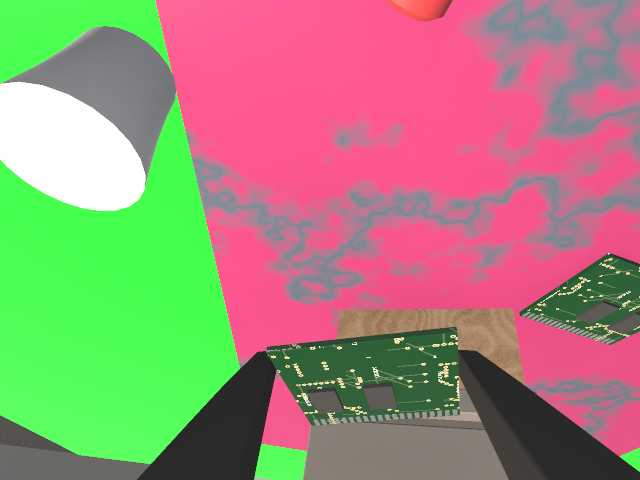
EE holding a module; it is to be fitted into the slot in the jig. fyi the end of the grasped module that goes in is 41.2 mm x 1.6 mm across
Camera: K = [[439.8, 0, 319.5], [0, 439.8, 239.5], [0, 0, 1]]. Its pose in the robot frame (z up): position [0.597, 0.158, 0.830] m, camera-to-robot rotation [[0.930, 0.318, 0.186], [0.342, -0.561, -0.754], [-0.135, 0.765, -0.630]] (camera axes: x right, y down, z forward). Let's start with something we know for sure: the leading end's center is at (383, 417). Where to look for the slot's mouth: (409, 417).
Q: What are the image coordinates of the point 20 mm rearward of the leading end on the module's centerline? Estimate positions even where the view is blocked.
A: (372, 385)

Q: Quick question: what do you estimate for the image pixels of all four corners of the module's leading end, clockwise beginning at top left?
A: (312, 420), (458, 409), (459, 415), (312, 425)

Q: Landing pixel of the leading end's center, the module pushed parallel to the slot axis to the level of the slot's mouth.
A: (387, 428)

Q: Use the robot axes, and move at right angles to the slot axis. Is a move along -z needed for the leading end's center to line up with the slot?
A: Yes

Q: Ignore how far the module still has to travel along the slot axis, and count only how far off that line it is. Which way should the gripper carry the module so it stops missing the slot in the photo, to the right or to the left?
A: It should carry it to the right.

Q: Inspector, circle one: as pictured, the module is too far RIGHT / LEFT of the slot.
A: Left

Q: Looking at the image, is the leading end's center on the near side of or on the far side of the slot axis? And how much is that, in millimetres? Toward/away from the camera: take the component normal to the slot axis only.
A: 2 mm to the near side

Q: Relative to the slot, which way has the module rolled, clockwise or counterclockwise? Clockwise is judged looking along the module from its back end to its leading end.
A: Counterclockwise

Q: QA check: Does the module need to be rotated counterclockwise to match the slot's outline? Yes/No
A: No

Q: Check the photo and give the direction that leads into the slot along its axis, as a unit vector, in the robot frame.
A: [0.56, -0.83, 0.00]

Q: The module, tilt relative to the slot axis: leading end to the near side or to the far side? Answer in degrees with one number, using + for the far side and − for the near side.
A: -3

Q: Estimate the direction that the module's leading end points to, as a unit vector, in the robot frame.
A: [0.56, -0.83, 0.05]
